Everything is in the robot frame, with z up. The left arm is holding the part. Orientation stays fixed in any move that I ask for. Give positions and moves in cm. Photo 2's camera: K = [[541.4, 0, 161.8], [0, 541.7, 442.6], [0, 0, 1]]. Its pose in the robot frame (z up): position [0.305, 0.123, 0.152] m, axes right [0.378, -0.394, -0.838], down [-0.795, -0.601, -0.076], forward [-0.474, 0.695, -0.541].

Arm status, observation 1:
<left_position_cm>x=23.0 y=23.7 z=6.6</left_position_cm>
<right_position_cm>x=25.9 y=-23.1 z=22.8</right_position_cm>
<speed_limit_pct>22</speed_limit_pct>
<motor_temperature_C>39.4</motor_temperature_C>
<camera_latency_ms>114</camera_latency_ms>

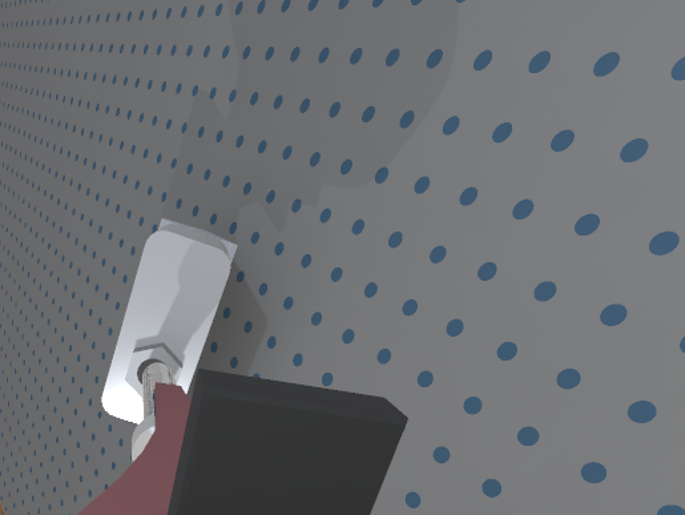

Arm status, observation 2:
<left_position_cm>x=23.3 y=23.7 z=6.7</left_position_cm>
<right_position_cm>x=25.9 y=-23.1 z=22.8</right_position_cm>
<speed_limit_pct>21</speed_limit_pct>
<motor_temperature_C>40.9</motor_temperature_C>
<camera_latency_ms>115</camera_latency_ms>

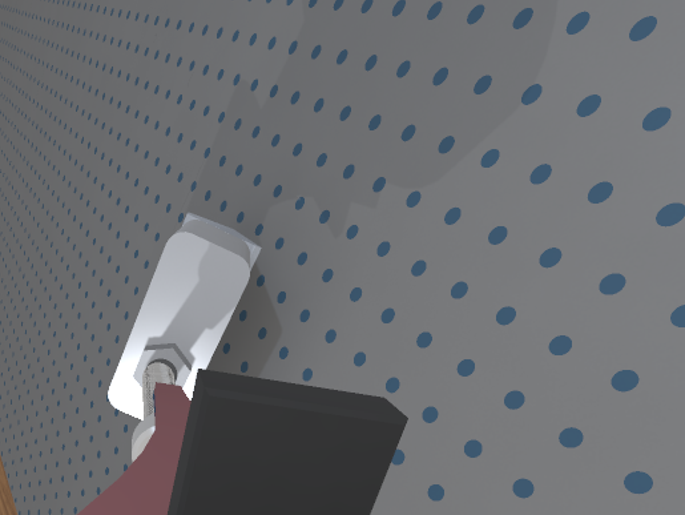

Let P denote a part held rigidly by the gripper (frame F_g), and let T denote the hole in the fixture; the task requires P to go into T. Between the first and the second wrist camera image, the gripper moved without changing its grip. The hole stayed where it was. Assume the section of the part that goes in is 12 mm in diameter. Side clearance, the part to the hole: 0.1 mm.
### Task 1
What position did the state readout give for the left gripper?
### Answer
x=23.3 y=23.7 z=6.7
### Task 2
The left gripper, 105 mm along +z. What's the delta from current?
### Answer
x=0.0 y=0.0 z=10.5
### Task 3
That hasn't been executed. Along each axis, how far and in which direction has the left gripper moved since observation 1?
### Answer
x=0.3 y=0.0 z=0.1
